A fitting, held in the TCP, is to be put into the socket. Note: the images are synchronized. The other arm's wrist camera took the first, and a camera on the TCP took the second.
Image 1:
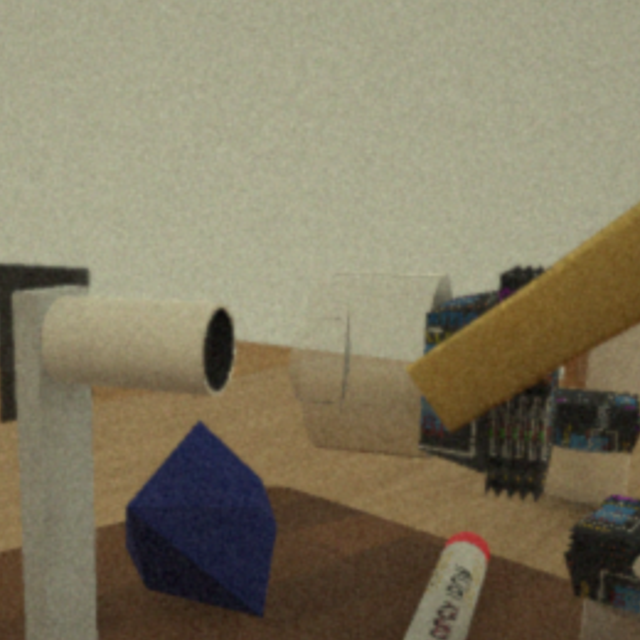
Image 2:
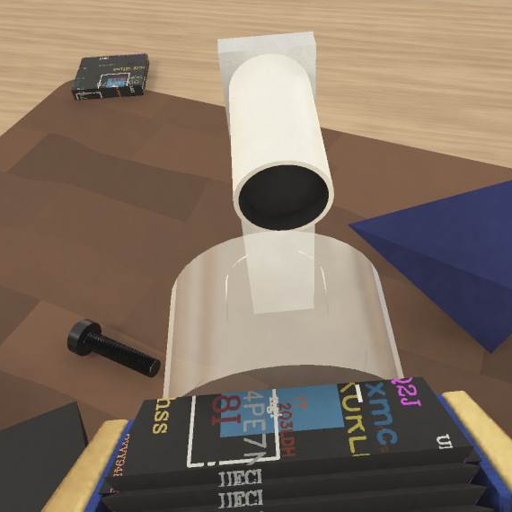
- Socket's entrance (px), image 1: [219, 350]
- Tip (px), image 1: [302, 359]
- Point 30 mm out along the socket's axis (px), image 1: [332, 357]
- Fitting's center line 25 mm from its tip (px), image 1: [405, 365]
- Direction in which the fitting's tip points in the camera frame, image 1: [-0.91, -0.09, 0.40]
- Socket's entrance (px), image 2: [283, 199]
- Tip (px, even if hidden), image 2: [274, 278]
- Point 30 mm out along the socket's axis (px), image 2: [297, 301]
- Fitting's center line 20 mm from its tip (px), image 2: [281, 362]
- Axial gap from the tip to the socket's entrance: 23.4 mm
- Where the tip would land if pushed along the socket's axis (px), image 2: [267, 201]
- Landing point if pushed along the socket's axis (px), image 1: [213, 352]
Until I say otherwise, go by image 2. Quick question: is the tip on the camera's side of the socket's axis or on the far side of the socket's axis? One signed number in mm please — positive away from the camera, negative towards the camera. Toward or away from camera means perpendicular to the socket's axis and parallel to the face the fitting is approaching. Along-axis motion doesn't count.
0.0
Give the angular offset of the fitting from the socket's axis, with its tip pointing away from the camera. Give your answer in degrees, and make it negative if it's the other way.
1
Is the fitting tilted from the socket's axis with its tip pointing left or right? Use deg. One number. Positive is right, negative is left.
1
